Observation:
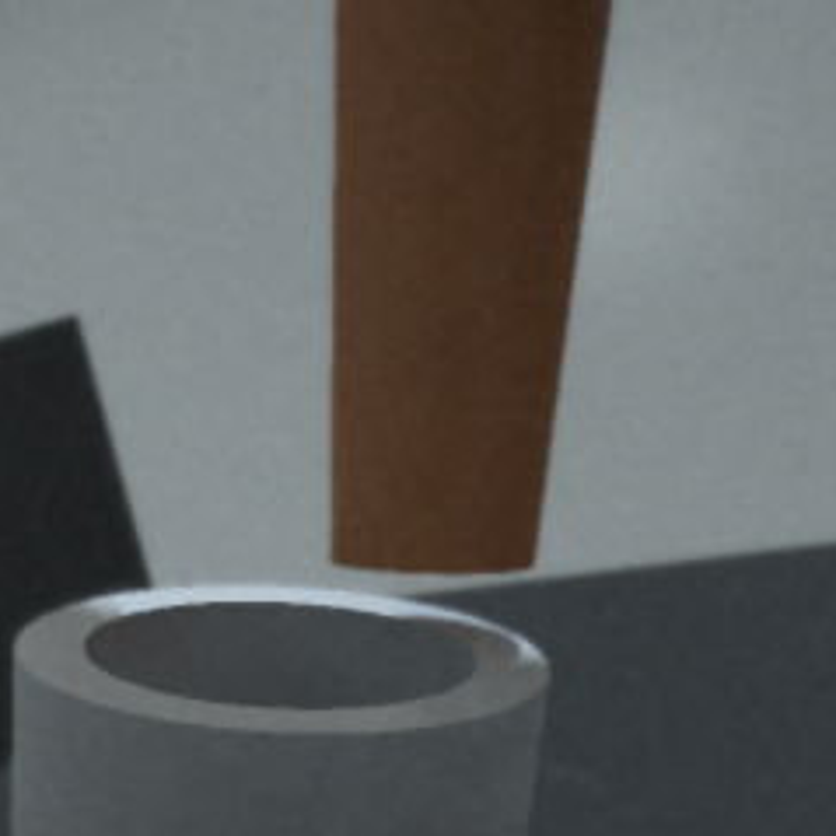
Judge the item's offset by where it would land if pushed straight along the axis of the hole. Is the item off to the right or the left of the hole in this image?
The right
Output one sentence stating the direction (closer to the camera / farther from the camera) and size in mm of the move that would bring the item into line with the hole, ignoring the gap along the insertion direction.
Move it 5 mm closer to the camera.
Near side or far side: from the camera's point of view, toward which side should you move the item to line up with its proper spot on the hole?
Near side
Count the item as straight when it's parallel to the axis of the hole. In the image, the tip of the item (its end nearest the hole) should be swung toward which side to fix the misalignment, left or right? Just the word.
left
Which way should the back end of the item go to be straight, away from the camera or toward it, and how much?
Toward the camera, 7 degrees.
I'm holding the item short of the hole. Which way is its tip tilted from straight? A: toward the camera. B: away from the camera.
A
